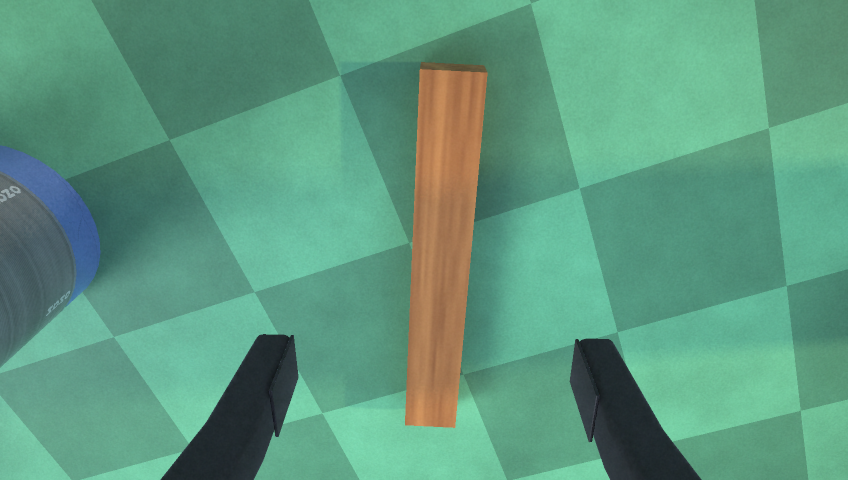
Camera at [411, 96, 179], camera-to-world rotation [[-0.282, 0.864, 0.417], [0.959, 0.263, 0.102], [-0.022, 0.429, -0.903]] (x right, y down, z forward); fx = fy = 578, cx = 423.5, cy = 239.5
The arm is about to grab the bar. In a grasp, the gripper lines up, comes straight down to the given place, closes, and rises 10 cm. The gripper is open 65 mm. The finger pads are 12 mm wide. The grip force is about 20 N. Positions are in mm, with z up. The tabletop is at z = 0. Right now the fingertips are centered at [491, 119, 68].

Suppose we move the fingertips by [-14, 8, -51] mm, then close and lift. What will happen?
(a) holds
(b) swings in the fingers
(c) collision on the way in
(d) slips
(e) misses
e

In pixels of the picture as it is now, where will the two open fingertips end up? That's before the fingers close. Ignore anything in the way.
[367, 225] and [579, 227]
